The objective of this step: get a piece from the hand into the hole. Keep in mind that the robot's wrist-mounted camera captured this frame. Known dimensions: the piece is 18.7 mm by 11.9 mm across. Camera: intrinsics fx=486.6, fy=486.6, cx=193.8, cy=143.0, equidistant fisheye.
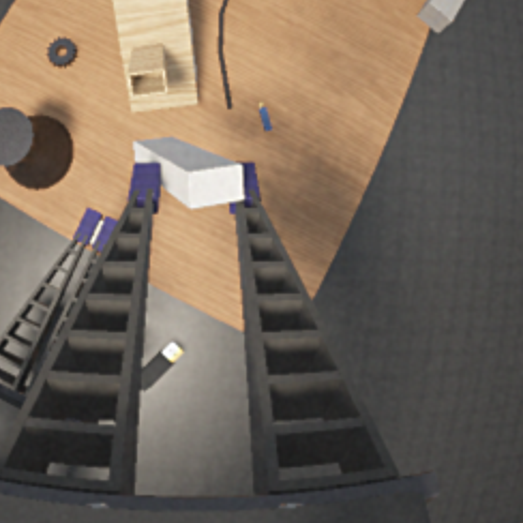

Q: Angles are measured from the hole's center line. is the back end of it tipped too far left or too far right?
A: right

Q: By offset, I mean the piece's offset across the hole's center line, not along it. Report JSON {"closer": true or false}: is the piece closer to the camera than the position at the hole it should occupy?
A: {"closer": true}

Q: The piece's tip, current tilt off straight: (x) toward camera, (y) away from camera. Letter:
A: y
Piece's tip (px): (153, 151)
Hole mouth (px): (147, 83)
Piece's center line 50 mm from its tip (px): (189, 170)
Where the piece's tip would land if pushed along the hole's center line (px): (154, 80)
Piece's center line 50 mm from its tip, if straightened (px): (153, 214)
